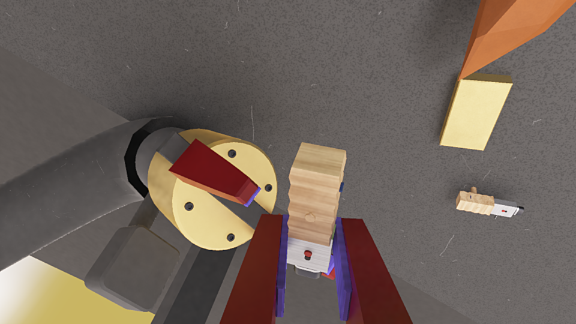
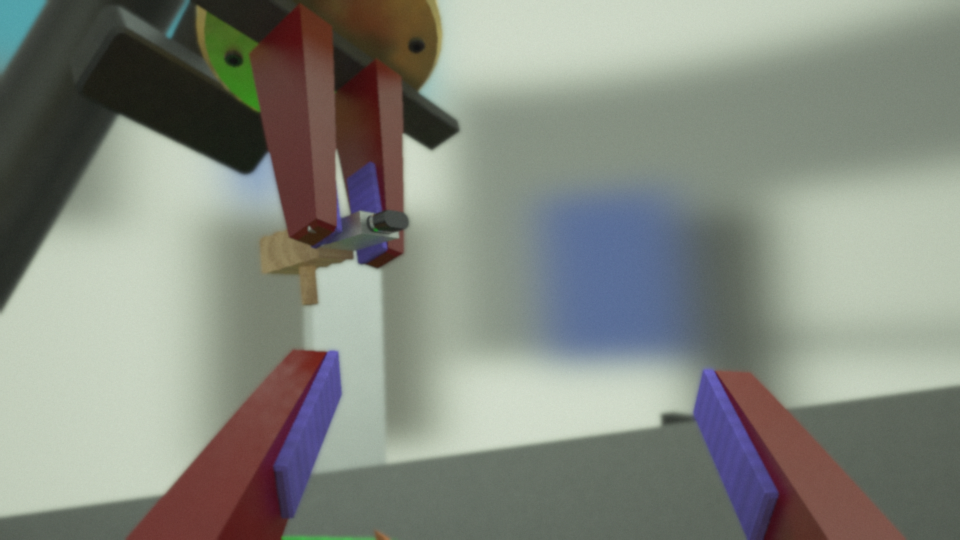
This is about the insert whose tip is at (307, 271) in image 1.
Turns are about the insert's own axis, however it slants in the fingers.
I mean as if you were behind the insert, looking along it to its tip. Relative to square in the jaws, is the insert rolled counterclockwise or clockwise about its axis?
Clockwise
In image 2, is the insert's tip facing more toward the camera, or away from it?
Toward
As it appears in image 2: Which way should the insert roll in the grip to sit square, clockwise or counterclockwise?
Clockwise
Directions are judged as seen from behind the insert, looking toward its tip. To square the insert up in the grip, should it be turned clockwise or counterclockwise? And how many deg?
Counterclockwise, 13.0 deg
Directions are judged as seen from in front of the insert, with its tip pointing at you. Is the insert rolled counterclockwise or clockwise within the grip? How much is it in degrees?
Counterclockwise, 13.0 deg
